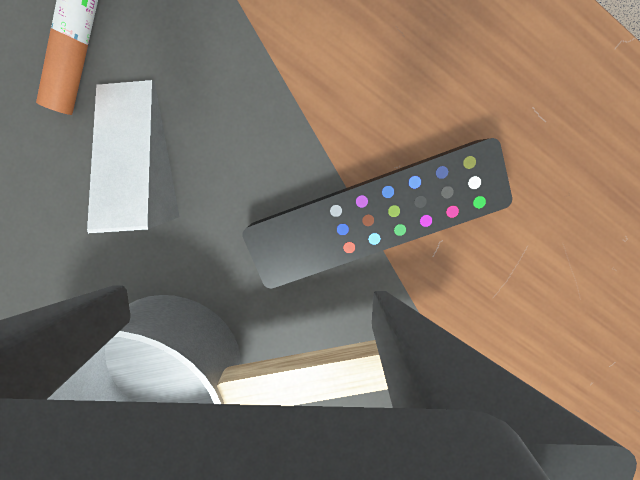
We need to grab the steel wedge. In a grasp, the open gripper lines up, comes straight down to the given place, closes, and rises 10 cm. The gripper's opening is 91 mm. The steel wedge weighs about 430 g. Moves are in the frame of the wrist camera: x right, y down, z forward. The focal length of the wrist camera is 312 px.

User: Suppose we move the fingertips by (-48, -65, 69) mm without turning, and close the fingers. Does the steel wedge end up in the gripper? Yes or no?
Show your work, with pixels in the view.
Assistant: Open fingertips: (118, 171) and (271, 173)
Their height above the table: 11 mm
Way in: a finger hits the steel wedge at (101, 182).
Answer: No
